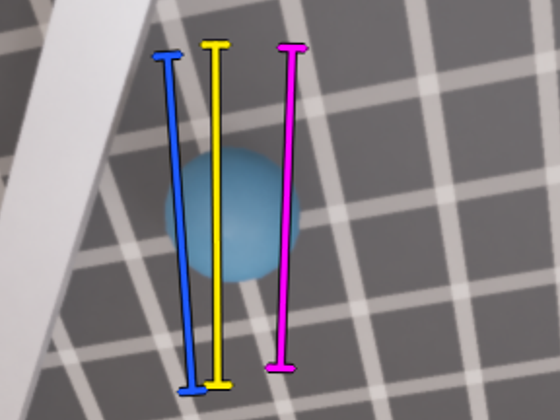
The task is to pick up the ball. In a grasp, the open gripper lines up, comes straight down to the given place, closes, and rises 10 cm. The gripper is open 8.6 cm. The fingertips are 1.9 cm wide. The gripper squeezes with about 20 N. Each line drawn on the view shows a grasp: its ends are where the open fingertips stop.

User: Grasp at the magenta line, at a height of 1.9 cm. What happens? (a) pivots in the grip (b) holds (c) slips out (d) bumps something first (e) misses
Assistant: b
